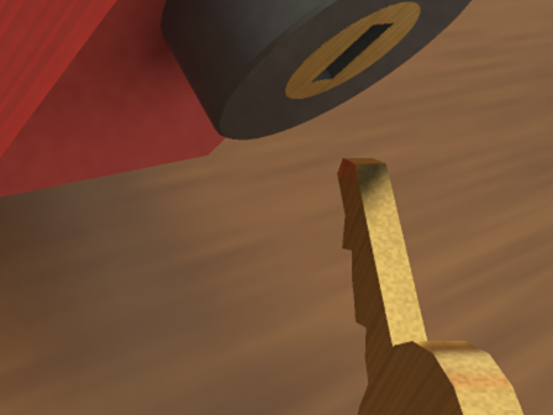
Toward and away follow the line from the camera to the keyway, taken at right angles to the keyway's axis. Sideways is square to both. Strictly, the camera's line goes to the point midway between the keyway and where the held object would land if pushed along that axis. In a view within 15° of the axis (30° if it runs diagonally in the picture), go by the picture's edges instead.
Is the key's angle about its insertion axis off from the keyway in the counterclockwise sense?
Yes.

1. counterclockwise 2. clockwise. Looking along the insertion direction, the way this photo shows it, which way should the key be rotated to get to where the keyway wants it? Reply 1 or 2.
2

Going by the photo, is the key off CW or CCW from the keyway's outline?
It's off 28° CCW.

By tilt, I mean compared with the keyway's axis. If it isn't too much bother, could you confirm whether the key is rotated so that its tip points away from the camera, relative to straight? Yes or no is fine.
Yes

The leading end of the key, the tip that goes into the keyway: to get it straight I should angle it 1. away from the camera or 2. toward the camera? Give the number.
2

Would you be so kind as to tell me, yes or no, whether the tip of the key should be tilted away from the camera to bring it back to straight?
No

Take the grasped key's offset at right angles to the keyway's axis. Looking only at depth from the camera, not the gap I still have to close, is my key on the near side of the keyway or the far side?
It's on the far side.

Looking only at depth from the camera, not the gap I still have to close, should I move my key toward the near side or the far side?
Toward the near side.

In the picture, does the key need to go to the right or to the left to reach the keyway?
It needs to go to the right.

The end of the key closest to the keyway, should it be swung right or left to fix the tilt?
It should be swung left.
